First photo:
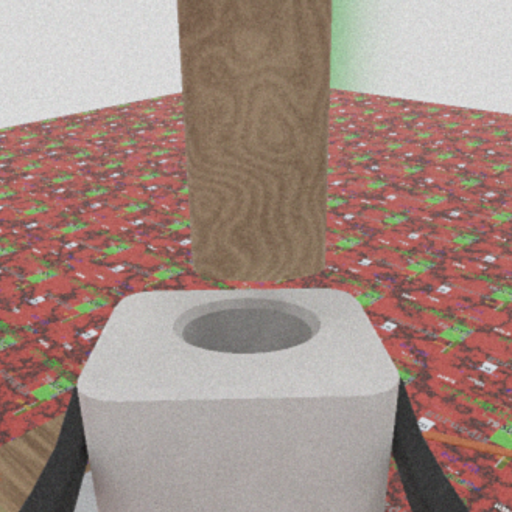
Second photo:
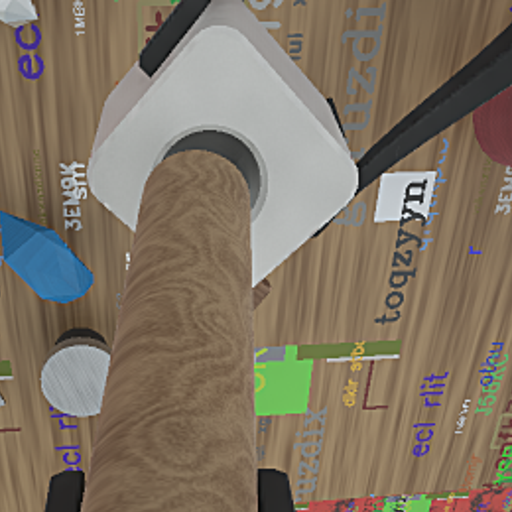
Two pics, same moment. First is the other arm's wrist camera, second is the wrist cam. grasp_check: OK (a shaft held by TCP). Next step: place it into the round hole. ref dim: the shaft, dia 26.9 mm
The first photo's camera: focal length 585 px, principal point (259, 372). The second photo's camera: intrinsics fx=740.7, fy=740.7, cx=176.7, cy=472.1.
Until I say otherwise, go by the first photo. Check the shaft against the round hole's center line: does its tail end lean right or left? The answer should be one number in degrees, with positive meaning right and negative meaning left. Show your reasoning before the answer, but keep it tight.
Tip at (258, 265)
30 mm back along its center line: (256, 104)
If it were straight, that would be at (258, 104)
The difference has a component of 1.8 px left
At about 5.47 px/mm, that's 1.8 / 5.47 = 0.3 mm
Its tail end leans asin(0.3 / 30) = 1° that way, so its tip points right
So: -1
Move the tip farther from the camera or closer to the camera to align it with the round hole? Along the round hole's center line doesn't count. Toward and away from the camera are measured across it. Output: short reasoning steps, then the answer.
The first photo: tip at (258, 265), round hole at (246, 322)
The second photo: tip at (195, 204), round hole at (208, 187)
Let g be the gap along the axis, d the offset away from the first photo's camera, and s the offset to the right in the first photo
s ≈ 2.6 mm
In the first photo it looks 11.6 mm out along the axis: 0.93 g + 0.37 d = 11.6
In the second photo it looks -3.4 mm across the axis (right is positive): -0.76 d - 0.65 s = -3.4
Solving: g = 11.6 mm, d = 2.2 mm
So: Closer
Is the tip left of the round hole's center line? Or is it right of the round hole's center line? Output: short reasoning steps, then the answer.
Tip at (258, 265), round hole at (246, 322)
Gap along the axis ≈ 11.6 mm
Pushed straight in, it lands at (259, 318)
Its miss has a component of 12.3 px right
Scale that way ≈ 4.73 px/mm
Offset = 12.3 / 4.73 = 2.6 mm
So: Right
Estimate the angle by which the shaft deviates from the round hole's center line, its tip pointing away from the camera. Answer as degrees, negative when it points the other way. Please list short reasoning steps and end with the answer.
If it were straight, the shaft would be seen about 74° from end-on
It's seen about 78° from end-on
Its tail end leans 78 - 74 = 4° farther from the camera, so its tip points closer to the camera
So: -4
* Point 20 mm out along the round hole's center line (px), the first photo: (245, 227)
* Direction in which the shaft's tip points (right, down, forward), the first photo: [0.02, 0.92, 0.38]
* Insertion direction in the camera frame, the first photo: [0.00, 0.89, 0.45]
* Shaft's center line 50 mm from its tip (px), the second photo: (186, 321)
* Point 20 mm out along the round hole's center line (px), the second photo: (210, 220)
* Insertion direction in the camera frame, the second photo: [0.01, -0.68, 0.73]
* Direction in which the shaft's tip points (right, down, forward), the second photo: [0.06, -0.72, 0.69]
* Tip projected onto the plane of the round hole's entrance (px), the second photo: (195, 186)
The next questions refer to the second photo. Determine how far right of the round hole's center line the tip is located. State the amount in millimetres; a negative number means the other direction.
-3.4
